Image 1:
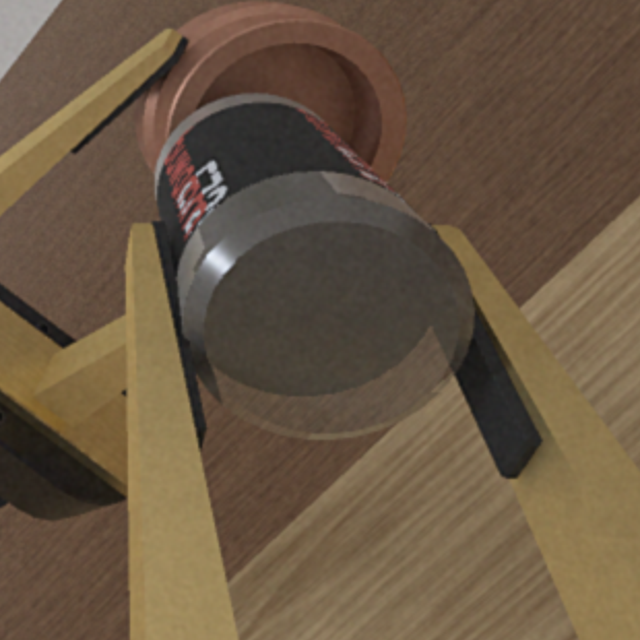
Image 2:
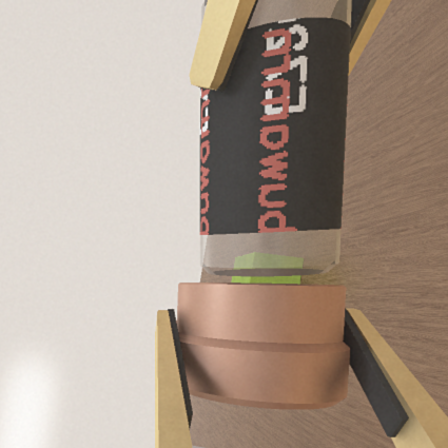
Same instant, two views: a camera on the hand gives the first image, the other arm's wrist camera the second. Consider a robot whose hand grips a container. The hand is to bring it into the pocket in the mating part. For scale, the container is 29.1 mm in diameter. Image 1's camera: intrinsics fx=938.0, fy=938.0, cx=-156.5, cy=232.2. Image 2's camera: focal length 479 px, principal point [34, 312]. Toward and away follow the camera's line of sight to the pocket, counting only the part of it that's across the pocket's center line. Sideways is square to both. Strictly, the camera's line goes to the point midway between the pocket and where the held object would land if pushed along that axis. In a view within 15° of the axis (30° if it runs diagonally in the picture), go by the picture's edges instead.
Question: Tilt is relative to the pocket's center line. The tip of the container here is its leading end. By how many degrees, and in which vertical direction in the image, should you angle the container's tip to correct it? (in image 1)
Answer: 3° down

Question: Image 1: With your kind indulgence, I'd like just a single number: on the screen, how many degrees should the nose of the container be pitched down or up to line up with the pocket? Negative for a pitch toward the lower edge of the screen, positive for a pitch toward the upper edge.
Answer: -3°

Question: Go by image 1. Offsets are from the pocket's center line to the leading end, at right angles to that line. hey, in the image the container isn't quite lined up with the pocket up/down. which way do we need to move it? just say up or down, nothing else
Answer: up

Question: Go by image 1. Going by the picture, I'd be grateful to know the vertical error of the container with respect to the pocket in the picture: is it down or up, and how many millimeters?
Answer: Down, 6.8 mm

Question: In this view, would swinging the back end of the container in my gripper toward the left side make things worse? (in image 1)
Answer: Yes

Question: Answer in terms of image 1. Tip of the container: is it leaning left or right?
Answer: Right.

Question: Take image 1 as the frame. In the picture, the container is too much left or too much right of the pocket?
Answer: Too much left
